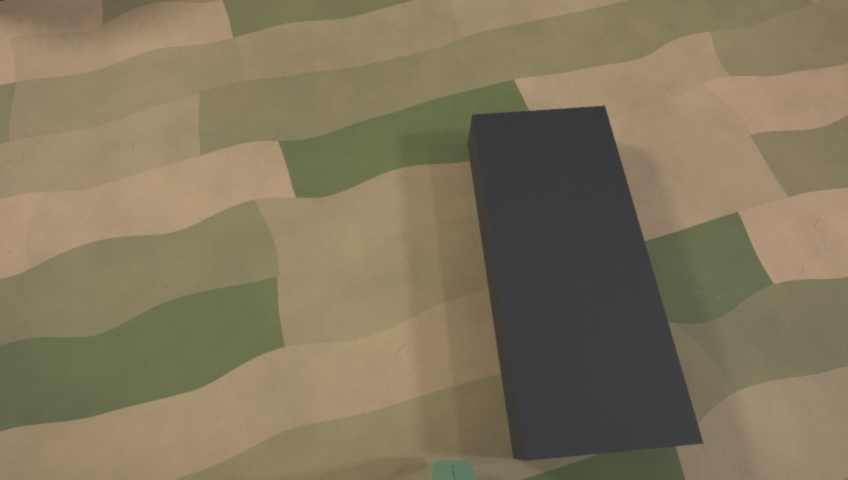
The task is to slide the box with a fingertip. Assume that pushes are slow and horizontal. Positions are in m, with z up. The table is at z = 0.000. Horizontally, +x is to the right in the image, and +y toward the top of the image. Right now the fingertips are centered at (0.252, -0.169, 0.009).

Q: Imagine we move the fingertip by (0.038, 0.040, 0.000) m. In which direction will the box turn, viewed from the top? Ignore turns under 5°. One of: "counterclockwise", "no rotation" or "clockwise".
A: counterclockwise

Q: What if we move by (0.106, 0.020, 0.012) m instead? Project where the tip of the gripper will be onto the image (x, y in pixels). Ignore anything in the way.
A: (782, 397)
